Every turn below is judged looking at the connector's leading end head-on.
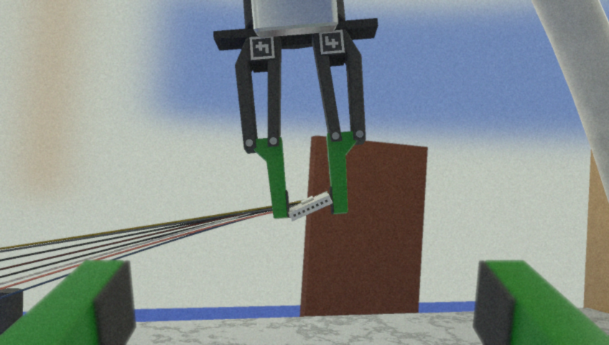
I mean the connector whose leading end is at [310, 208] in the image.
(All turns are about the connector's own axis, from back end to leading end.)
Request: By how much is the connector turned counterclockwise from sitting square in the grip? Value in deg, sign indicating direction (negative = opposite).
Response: 20
